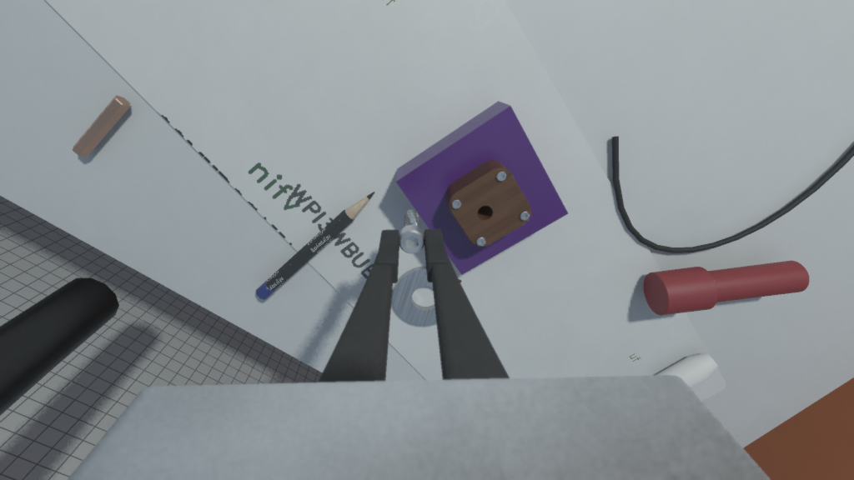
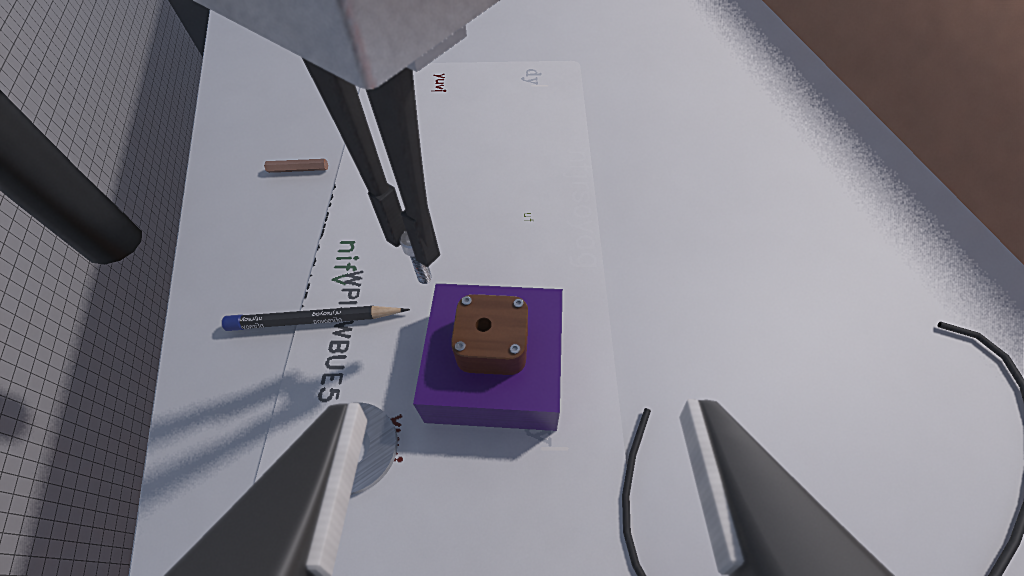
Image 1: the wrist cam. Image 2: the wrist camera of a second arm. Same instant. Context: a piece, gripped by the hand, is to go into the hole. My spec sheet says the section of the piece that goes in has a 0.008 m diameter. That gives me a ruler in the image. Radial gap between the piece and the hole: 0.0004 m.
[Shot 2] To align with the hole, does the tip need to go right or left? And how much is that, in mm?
Right, 24.9 mm

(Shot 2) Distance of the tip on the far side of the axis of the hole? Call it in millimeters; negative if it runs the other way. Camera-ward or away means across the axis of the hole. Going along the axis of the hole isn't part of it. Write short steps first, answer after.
Shot 2: tip at [425, 278], hole at [483, 324]
Shot 1: tip at [411, 216], hole at [485, 212]
Let g be the gap along the axis, d the offset away from shot 2's camera, and s the offset to the right in shot 2
s ≈ -24.9 mm
In shot 2 it looks 31.0 mm out along the axis: 0.49 g + 0.87 d + 0.08 s = 31.0
In shot 1 it looks -17.5 mm out along the axis: 0.38 g - 0.84 d - 0.37 s = -17.5
Solving: g = 6.0 mm, d = 34.5 mm
Answer: 34.5
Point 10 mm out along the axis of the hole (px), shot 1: [488, 219]
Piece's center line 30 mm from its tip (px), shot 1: [411, 237]
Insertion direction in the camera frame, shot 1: [-0.02, -0.41, 0.91]
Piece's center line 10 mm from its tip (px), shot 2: [421, 268]
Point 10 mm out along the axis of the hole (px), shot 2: [482, 315]
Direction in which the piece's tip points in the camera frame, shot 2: [0.01, 0.52, 0.85]
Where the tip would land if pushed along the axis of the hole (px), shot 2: [427, 284]
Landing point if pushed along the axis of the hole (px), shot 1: [411, 212]

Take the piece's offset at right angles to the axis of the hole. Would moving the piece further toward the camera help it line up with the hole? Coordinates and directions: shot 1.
No

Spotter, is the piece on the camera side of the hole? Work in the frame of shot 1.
Yes
